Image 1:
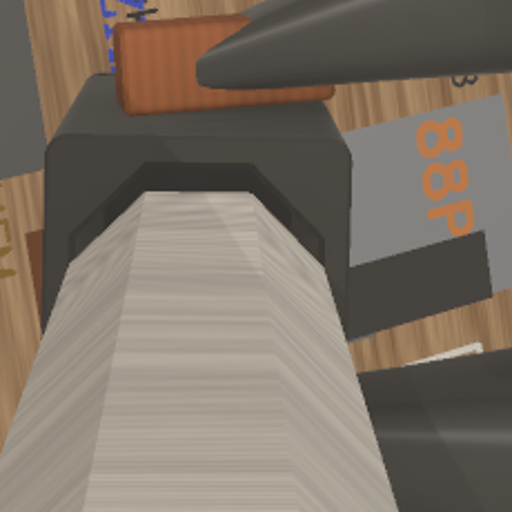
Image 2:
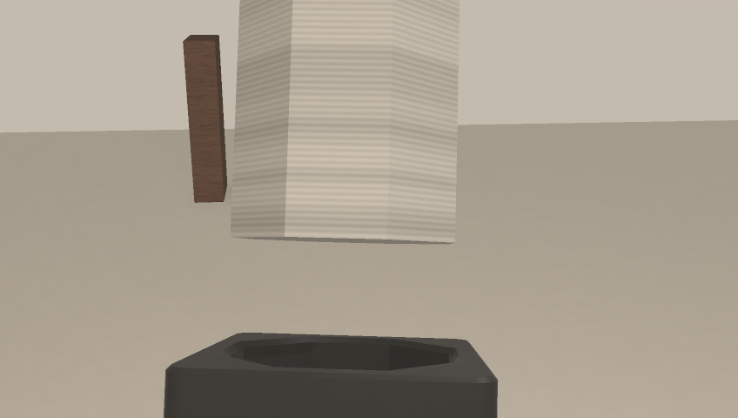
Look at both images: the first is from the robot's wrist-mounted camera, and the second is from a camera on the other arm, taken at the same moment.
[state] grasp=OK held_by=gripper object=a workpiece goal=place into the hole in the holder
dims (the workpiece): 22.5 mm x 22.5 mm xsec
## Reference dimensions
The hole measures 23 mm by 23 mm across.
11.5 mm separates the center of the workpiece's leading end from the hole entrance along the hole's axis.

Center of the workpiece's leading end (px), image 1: [195, 318]
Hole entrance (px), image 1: [196, 289]
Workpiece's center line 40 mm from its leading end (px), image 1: [192, 460]
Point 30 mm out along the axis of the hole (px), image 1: [194, 374]
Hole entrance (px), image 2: [342, 350]
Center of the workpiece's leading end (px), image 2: [345, 240]
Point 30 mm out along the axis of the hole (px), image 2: [350, 69]
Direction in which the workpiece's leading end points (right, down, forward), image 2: [-0.03, 1.00, -0.07]
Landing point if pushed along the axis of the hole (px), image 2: [342, 350]
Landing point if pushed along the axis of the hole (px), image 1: [196, 289]

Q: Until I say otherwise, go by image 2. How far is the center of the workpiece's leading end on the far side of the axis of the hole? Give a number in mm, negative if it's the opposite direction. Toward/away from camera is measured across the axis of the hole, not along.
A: 0.0

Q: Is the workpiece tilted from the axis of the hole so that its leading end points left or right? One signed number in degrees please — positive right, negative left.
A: 0
